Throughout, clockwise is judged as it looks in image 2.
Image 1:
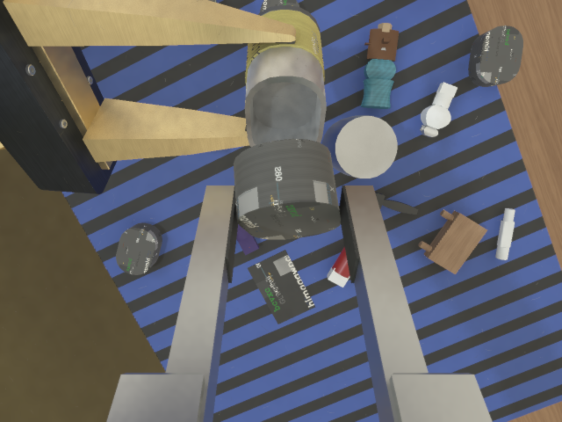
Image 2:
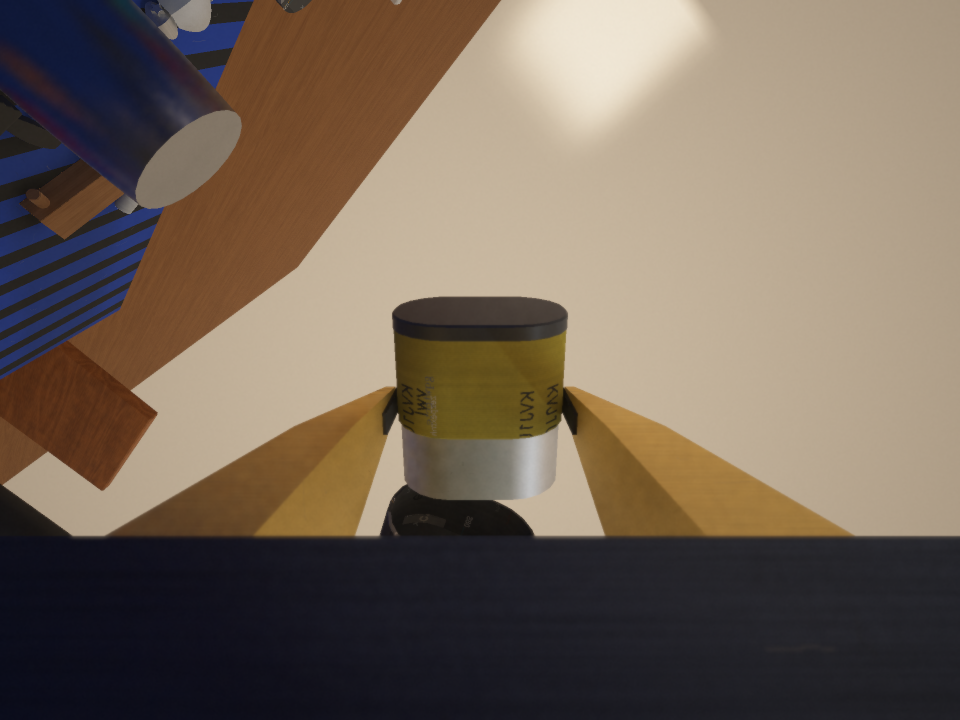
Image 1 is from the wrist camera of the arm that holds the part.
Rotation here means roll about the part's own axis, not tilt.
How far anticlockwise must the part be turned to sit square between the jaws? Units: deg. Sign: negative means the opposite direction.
11
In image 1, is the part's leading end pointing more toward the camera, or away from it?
Away
